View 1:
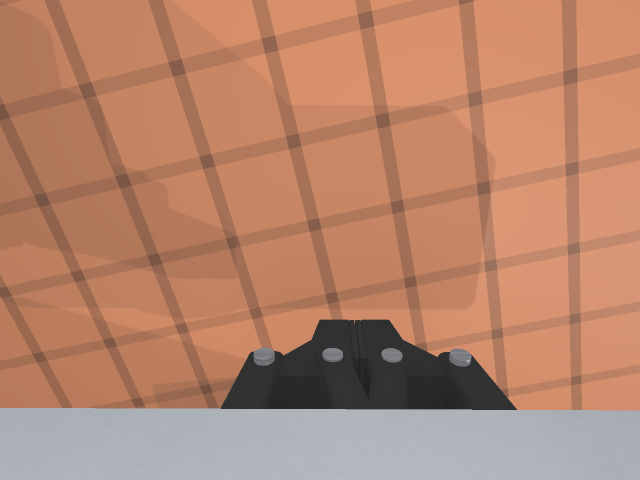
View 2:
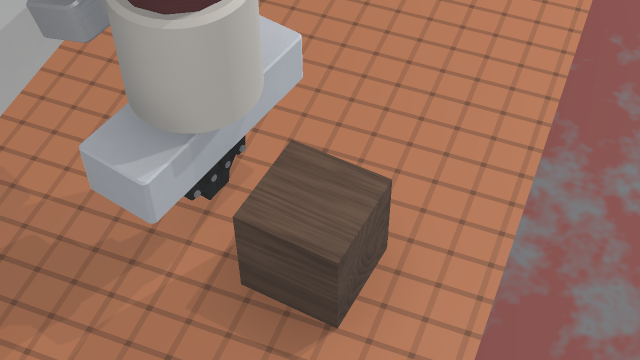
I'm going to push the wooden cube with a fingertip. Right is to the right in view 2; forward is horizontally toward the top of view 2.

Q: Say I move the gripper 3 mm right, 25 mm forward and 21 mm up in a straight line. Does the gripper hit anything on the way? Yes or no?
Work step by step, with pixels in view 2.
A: Path of the gripper's tip: [210, 185] to [214, 130]
Height above the table: 23 mm to 44 mm
Nothing is in the way.
Answer: No
